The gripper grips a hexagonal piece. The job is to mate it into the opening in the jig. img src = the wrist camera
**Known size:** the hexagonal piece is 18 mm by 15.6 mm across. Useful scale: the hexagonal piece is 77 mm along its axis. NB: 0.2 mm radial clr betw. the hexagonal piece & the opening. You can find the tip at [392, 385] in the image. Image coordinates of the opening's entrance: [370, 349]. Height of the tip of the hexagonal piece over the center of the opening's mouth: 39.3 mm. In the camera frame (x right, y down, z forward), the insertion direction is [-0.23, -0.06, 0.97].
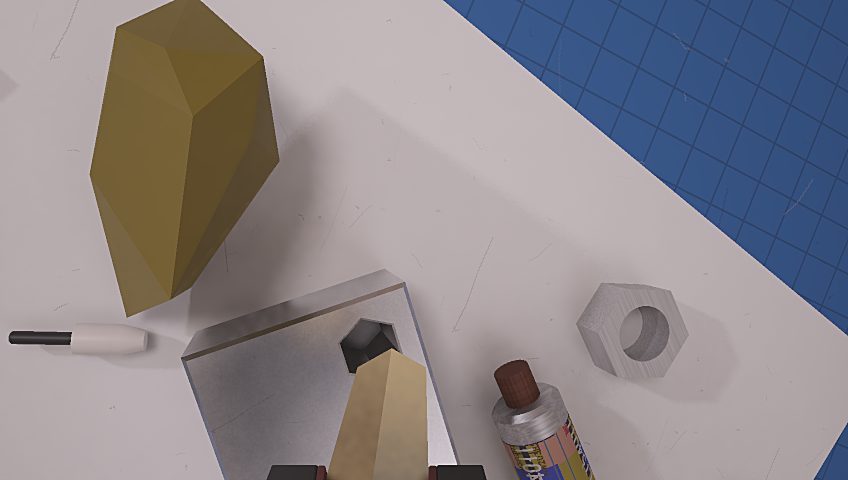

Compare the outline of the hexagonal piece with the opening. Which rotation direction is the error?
Clockwise
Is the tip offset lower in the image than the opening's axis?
No
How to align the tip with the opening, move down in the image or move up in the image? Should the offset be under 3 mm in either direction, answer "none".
none
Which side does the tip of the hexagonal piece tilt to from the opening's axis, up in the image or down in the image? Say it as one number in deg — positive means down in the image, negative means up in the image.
-5
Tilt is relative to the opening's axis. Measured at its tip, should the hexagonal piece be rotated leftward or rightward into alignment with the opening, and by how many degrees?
Leftward, 13°
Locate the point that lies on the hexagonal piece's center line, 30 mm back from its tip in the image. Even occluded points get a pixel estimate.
[384, 448]
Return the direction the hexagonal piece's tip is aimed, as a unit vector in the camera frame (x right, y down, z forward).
[0.00, -0.15, 0.99]
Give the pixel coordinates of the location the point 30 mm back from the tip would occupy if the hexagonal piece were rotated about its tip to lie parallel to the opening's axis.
[422, 433]
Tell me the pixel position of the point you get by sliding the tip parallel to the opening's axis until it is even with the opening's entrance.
[367, 345]
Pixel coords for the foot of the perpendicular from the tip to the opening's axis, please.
[396, 389]
